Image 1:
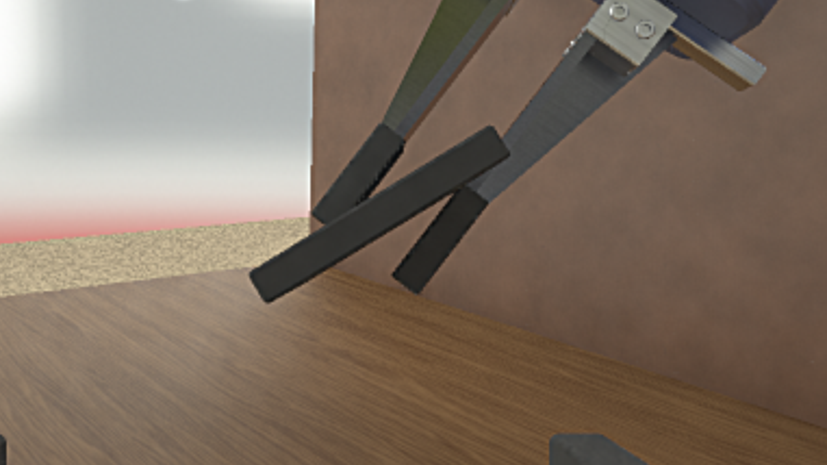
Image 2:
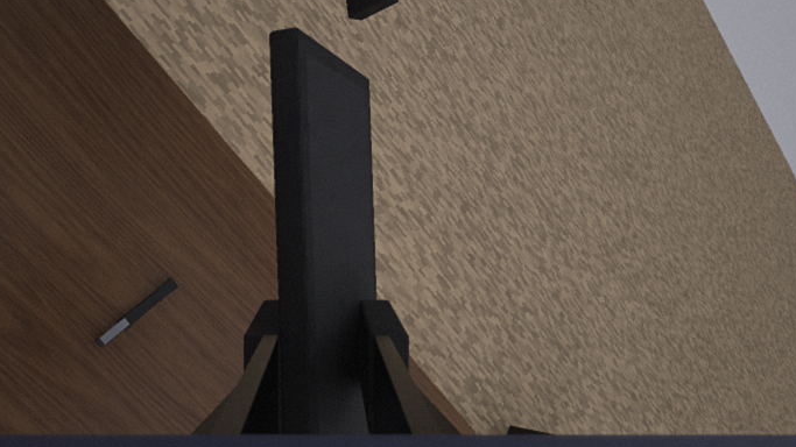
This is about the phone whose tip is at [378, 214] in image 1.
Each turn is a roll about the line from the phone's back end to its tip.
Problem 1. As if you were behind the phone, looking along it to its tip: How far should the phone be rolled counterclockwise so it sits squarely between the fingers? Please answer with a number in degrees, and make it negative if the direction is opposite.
-21
